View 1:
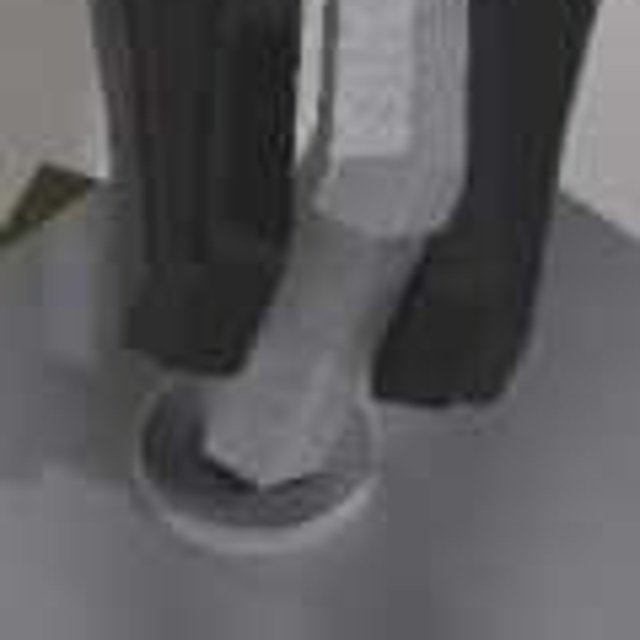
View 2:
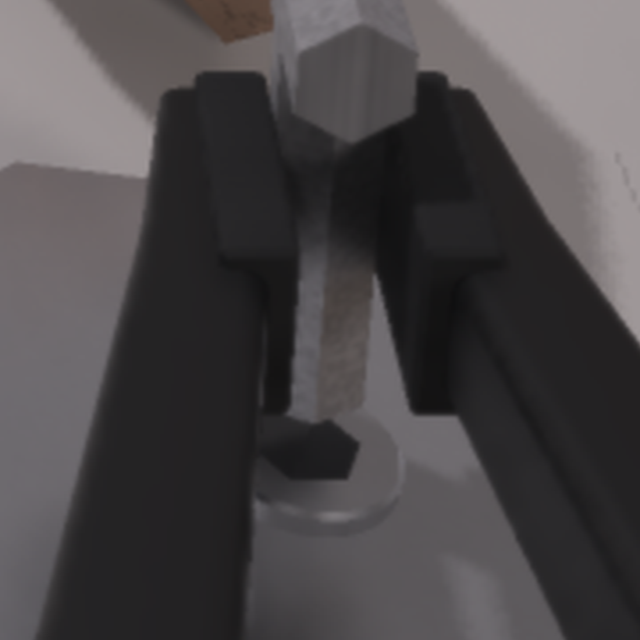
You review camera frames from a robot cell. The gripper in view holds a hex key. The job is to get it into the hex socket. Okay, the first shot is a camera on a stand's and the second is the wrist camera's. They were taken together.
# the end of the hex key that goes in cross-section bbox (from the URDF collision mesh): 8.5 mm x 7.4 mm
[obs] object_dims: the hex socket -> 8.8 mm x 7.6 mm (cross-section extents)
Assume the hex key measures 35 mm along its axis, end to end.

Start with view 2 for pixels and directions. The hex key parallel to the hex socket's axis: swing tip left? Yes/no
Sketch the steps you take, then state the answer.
Tip at [307, 394]
30 mm back along its center line: [334, 18]
If it were straight, that would be at [426, 42]
The difference has a component of 95.2 px left
At about 15.5 px/mm, that's 95.2 / 15.5 = 6.1 mm
Its tail end leans asin(6.1 / 30) = 12° that way, so its tip points right
Answer: yes
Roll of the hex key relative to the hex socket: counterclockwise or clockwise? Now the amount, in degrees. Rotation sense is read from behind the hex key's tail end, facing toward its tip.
counterclockwise, 19°
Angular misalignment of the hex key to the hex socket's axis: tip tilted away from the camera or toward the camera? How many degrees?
toward, 1°
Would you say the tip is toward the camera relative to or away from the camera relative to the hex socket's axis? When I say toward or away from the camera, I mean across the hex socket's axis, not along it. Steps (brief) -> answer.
View 2: tip at [307, 394], hex socket at [303, 442]
View 1: tip at [263, 436], hex socket at [258, 442]
Let g be the gap along the axis, d the offset away from view 2's camera, and s the offset to the right in view 2
s ≈ -0.9 mm
In view 2 it looks 3.3 mm out along the axis: 0.79 g + 0.62 d = 3.3
In view 1 it looks 0.4 mm out along the axis: 0.63 g - 0.74 d + 0.23 s = 0.4
Solving: g = 2.9 mm, d = 1.6 mm
Answer: away
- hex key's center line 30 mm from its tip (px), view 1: [386, 148]
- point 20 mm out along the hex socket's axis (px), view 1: [270, 231]
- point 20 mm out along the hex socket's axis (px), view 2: [380, 219]
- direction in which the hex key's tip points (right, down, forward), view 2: [0.00, 0.88, 0.48]
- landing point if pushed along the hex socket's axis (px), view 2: [296, 424]
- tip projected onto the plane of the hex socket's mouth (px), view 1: [262, 465]
